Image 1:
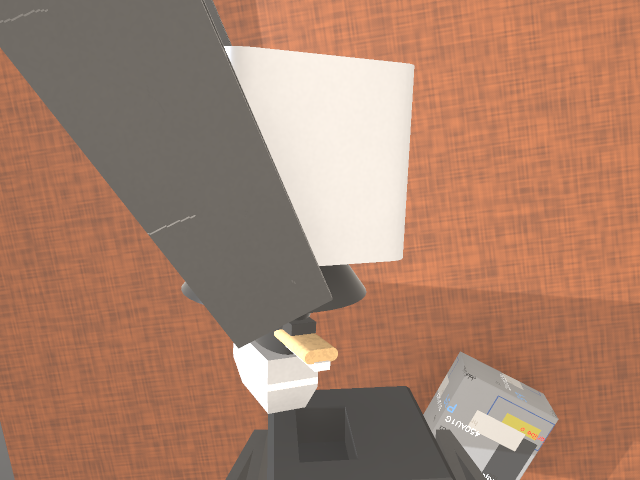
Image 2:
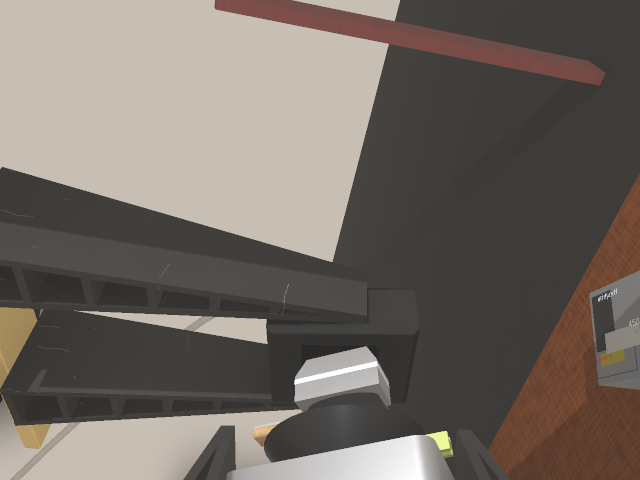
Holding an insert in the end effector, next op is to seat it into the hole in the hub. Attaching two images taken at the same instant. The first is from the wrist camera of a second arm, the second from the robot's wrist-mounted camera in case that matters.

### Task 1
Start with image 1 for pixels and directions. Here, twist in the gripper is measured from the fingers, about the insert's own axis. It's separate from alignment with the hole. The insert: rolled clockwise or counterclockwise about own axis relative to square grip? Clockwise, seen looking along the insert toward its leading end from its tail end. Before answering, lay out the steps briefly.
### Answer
Across its leading end, its midline runs from (254, 397) to (289, 391)
Square in the fingers, that would run from (253, 394) to (291, 394)
So it's rolled about 21° counterclockwise
Answer: counterclockwise

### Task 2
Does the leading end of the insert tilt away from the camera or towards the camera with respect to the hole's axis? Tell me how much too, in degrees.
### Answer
towards, 2 deg

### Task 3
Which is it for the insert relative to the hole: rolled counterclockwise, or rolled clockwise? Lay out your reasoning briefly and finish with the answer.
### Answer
Across its leading end, its midline runs from (254, 397) to (289, 391)
Matched to the hole, that would run from (253, 394) to (291, 394)
So it's rolled about 21° counterclockwise
Answer: counterclockwise

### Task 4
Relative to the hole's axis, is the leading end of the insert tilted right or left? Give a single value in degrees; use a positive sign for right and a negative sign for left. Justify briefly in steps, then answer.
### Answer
Leading end at (272, 394)
50 mm back along its center line: (278, 156)
If it were straight, that would be at (266, 156)
The difference has a component of 11.3 px right
At about 5.11 px/mm, that's 11.3 / 5.11 = 2.2 mm
Its tail end leans asin(2.2 / 50) = 3° that way, so its leading end points left
Answer: -3

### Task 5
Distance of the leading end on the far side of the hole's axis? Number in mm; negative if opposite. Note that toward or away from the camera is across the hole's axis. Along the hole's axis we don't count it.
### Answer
-0.5

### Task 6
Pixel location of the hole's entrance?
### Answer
(324, 431)

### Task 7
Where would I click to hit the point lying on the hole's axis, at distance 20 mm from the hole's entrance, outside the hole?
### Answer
(323, 344)

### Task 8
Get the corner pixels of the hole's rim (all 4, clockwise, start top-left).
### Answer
(295, 407), (344, 405), (358, 459), (299, 462)

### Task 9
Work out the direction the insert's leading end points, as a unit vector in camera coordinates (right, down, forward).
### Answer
[-0.04, 0.98, 0.17]

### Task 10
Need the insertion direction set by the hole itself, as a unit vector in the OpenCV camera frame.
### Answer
[0.00, 0.98, 0.20]

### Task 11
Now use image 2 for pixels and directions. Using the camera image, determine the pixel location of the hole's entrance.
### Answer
(339, 358)

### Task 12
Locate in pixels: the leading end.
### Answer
(341, 361)

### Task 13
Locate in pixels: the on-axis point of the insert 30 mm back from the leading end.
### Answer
(346, 474)

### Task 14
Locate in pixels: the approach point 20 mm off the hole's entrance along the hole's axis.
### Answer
(341, 421)

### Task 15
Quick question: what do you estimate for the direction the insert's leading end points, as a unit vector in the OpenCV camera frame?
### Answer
[-0.03, -0.69, 0.72]

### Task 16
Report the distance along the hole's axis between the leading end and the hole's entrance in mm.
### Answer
9.3 mm

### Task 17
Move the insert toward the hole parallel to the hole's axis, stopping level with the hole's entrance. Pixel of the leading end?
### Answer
(340, 333)

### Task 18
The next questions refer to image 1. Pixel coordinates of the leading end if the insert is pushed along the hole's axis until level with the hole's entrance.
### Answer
(273, 434)

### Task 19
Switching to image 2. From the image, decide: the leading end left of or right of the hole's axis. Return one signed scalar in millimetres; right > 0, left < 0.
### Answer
0.4
